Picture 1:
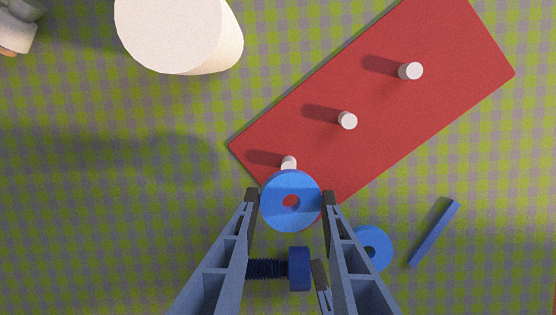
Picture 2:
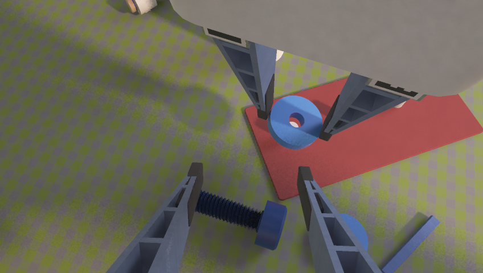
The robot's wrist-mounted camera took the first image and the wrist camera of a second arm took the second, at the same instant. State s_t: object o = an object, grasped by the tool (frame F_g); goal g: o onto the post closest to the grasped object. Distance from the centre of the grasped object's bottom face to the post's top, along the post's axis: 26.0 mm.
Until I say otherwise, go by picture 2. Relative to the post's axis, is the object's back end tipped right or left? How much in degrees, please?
Right, 11°

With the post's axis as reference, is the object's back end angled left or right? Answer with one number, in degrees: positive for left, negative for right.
-11

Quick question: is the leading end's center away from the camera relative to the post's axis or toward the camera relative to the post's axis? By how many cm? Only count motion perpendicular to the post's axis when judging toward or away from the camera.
Toward, 1.1 cm

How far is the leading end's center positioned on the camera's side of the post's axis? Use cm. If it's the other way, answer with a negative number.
1.1

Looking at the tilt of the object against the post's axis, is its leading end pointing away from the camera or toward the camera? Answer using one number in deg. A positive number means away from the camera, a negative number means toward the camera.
1
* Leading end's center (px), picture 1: x=288, y=198
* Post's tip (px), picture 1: x=288, y=168
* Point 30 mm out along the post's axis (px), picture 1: x=287, y=181
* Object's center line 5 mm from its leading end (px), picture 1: x=290, y=201
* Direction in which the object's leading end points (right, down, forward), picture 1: [-0.15, -0.22, 0.96]
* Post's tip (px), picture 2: x=291, y=127
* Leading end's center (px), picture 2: x=292, y=124
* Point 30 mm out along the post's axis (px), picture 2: x=297, y=107
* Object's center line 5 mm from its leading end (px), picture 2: x=295, y=121
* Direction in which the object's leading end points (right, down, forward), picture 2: [-0.16, 0.34, 0.93]
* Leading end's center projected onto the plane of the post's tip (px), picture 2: x=288, y=140
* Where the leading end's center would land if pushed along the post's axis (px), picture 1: x=289, y=185
